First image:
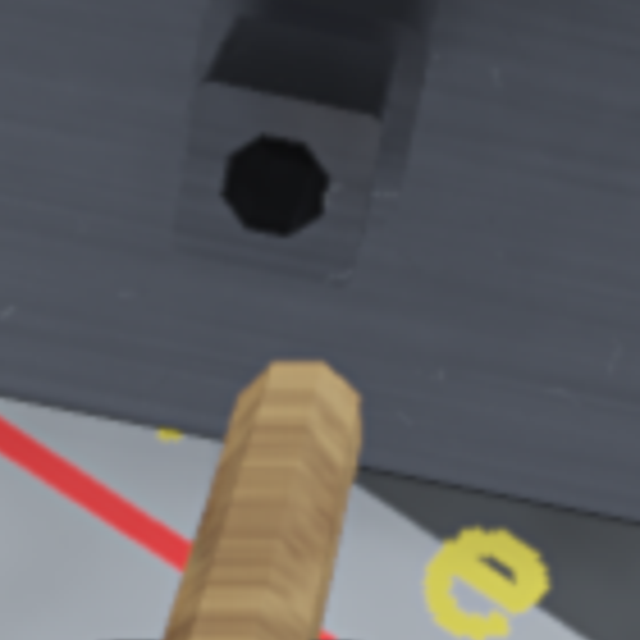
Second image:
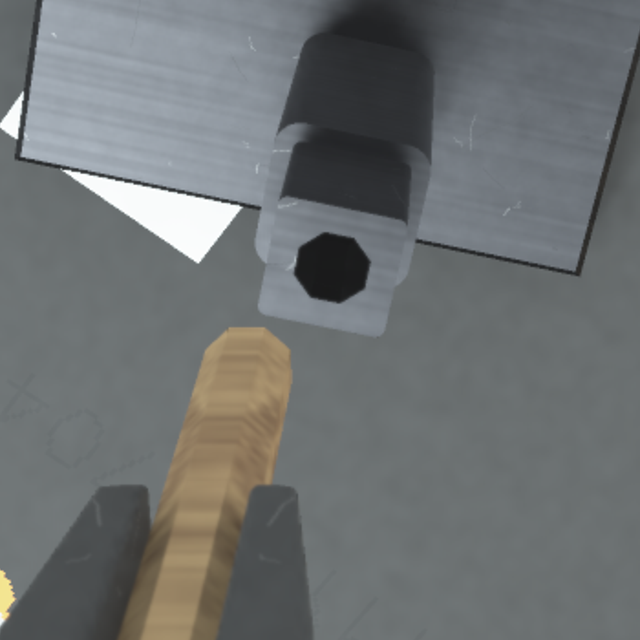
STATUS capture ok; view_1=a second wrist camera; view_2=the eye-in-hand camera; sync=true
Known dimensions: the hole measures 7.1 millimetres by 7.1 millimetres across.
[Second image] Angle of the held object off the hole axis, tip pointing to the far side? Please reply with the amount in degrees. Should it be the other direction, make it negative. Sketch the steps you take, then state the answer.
If it were straight, the held object would be seen about 26° from end-on
It's seen about 26° from end-on
Its back end leans 26 - 26 = 0°
Answer: 0
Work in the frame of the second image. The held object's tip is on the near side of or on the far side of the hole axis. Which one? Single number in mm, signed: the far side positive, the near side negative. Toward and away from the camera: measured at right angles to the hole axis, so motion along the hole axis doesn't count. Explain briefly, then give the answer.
The second image: tip at (249, 364), hole at (332, 268)
The first image: tip at (300, 416), hole at (275, 186)
Let g be the gap along the axis, d the offset away from the second image's camera, and s the offset to the right in the second image
s ≈ -5.4 mm
In the second image it looks 8.8 mm out along the axis: 0.39 g + 0.92 d + 0.04 s = 8.8
In the first image it looks 11.9 mm out along the axis: 0.35 g - 0.93 d + 0.14 s = 11.9
Solving: g = 29.3 mm, d = -2.6 mm
Answer: -2.6
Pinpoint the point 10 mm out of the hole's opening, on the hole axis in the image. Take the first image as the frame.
(256, 237)
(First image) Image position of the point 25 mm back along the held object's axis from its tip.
(245, 629)
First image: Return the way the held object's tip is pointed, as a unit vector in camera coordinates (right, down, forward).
[0.00, -0.38, 0.93]
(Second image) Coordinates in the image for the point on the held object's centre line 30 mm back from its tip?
(200, 561)
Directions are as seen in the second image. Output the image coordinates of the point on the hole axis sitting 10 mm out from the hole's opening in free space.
(325, 309)
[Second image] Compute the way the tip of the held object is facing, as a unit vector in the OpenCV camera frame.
[0.00, -0.38, 0.93]
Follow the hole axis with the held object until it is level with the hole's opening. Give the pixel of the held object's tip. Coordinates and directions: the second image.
(281, 231)
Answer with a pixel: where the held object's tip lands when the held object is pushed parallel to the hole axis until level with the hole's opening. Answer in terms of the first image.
(347, 238)
